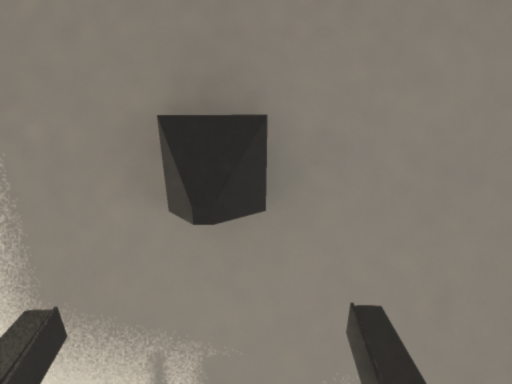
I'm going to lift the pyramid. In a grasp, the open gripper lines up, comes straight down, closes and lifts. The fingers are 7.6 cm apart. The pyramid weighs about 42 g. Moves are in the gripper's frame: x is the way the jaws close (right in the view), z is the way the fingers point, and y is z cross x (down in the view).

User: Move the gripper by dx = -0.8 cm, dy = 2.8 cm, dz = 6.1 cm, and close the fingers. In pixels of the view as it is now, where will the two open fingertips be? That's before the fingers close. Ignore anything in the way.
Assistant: [124, 262] and [291, 260]

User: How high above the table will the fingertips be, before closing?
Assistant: 2.9 cm

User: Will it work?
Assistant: No.
